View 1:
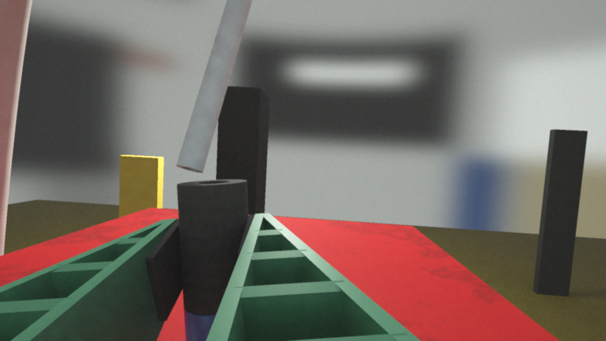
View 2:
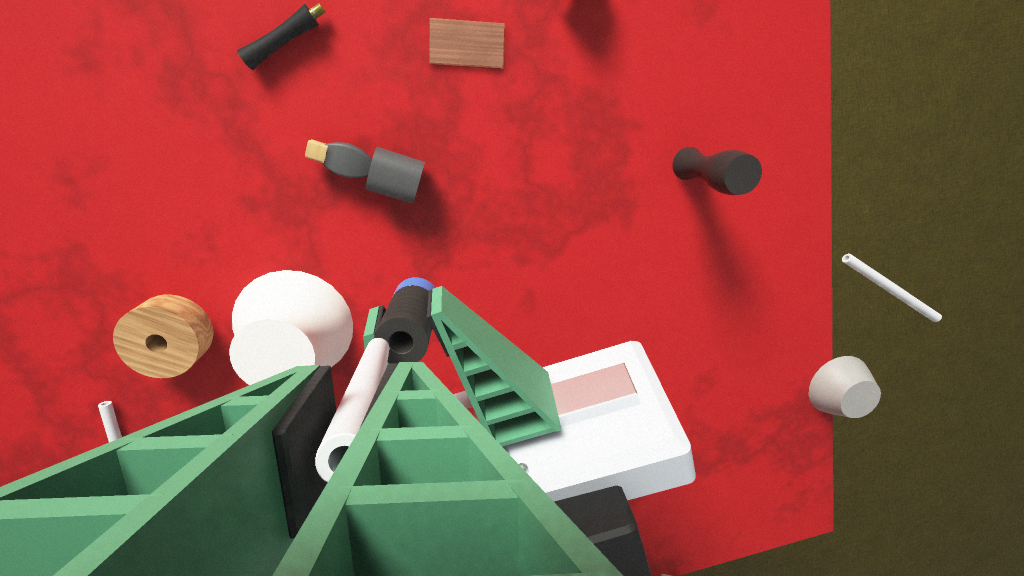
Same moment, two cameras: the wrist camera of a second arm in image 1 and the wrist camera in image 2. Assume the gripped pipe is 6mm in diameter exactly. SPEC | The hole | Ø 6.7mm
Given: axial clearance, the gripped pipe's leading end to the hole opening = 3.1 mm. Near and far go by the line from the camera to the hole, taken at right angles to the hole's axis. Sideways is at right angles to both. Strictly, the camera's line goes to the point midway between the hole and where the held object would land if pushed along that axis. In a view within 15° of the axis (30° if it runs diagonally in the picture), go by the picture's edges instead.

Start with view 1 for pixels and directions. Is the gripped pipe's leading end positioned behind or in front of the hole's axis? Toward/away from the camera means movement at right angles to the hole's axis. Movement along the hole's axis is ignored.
behind
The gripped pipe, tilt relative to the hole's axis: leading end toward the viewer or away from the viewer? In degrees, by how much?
9 degrees toward
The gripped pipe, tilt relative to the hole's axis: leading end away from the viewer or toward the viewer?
toward
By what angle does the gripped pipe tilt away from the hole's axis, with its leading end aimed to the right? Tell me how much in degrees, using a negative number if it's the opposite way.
-18
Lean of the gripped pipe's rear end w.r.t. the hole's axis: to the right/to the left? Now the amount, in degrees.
18 degrees right
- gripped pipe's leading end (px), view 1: [189, 169]
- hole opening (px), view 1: [212, 182]
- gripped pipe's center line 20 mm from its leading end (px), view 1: [213, 90]
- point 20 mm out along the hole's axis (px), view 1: [208, 92]
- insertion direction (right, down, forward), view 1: [0.03, 1.00, 0.05]
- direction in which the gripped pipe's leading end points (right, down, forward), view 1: [-0.22, 0.96, -0.19]
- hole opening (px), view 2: [401, 342]
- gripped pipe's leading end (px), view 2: [378, 348]
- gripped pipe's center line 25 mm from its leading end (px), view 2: [373, 364]
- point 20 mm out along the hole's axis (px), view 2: [388, 378]
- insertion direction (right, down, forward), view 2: [-0.04, -0.34, 0.94]
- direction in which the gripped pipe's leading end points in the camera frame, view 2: [-0.20, -0.03, 0.98]
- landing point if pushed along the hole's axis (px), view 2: [380, 343]
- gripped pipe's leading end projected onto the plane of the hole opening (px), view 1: [190, 182]
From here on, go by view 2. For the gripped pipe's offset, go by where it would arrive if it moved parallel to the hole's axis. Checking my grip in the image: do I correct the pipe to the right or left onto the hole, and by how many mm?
Right, 5.2 mm
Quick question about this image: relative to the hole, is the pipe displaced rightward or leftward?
It's displaced leftward.
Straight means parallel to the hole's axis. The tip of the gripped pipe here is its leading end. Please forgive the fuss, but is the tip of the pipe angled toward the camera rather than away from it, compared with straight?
No
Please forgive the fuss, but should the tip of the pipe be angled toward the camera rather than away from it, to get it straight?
Yes
